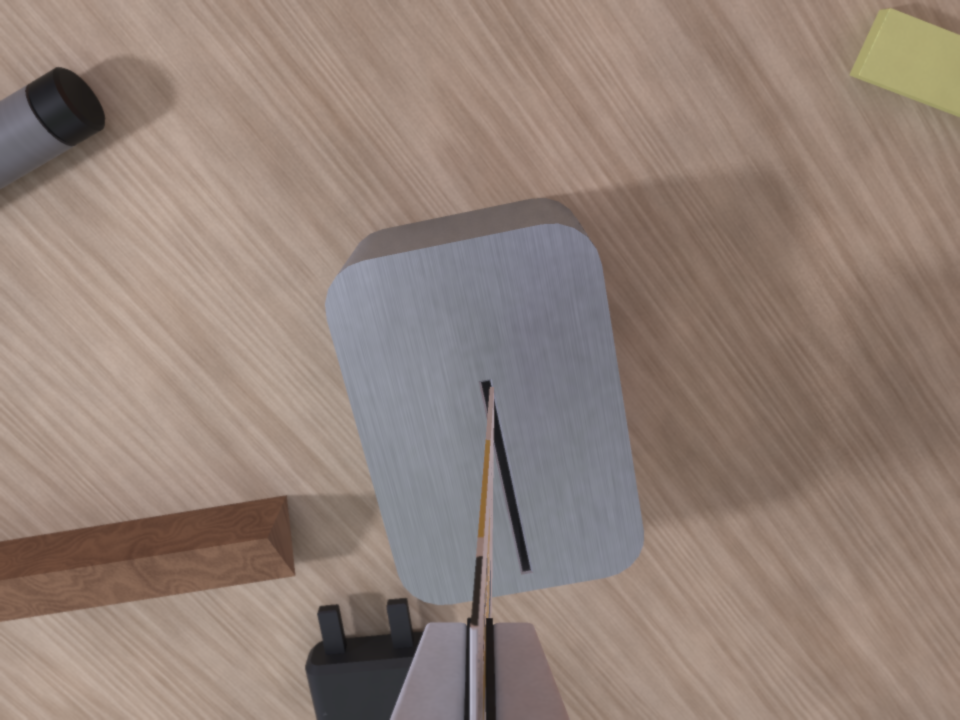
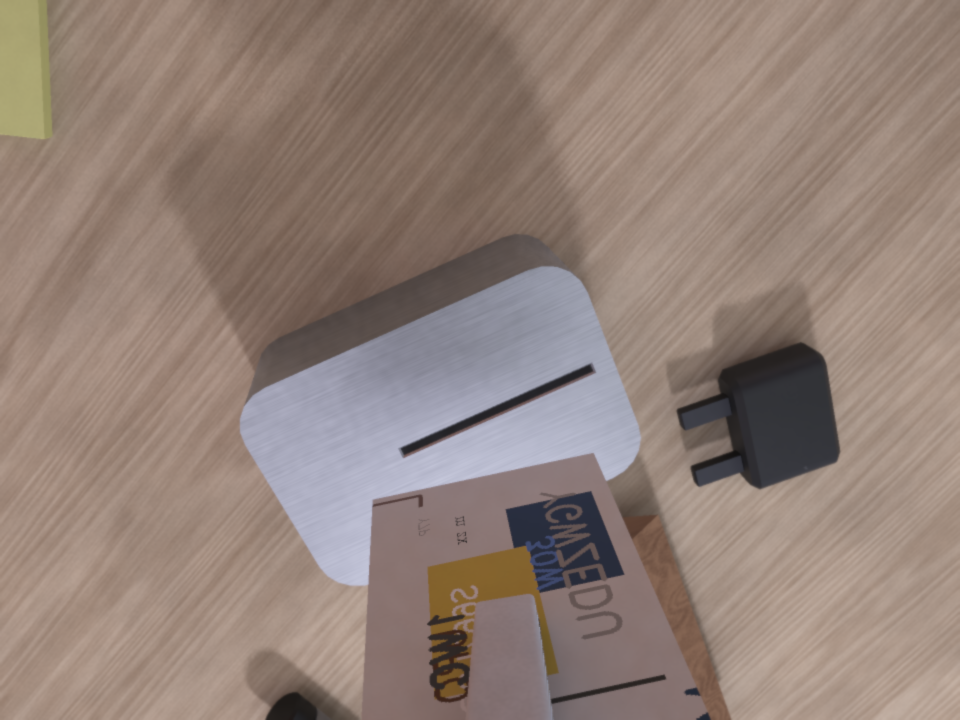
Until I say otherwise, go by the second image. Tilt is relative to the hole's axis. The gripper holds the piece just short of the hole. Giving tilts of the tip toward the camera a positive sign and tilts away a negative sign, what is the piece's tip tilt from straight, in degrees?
+2°
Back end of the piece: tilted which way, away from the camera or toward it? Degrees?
Away from the camera, 2°
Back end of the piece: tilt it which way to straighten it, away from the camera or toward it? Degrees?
Toward the camera, 2°
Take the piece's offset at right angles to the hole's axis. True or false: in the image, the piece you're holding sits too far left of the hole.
True
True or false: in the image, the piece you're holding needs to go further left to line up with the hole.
False
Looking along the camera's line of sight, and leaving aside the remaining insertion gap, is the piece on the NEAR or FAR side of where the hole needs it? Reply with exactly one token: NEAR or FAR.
FAR
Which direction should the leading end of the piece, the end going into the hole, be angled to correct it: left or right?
left
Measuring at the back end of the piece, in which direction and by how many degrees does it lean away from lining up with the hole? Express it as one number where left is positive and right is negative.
+3°
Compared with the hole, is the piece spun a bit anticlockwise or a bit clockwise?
clockwise
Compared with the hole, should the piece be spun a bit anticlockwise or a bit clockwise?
anticlockwise
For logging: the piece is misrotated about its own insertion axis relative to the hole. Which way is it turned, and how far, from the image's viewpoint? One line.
clockwise 12 degrees
